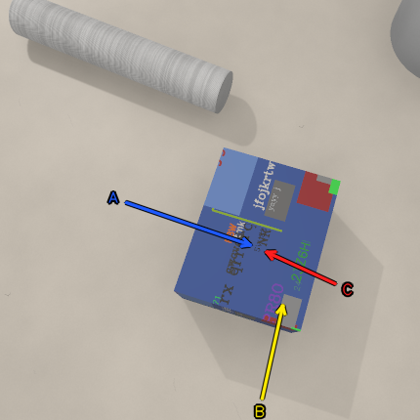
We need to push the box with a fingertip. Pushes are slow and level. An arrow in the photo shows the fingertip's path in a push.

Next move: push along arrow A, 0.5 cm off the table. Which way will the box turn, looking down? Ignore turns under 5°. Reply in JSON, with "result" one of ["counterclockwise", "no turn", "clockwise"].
{"result": "no turn"}

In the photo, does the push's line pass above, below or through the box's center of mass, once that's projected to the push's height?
Through it

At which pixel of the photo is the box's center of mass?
[258, 242]

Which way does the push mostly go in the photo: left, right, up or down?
right

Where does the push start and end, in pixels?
From [126, 202] to [250, 245]
